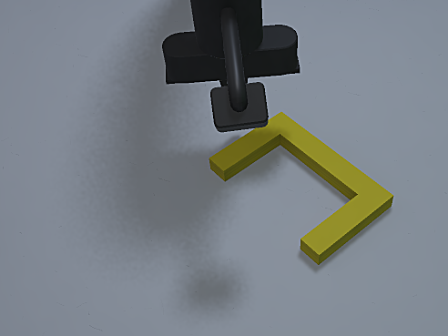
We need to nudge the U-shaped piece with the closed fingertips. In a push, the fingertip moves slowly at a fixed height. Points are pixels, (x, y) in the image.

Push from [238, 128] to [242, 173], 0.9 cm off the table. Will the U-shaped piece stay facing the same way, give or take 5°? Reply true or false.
false

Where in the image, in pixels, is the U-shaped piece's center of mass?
[308, 174]

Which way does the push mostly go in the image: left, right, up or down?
down
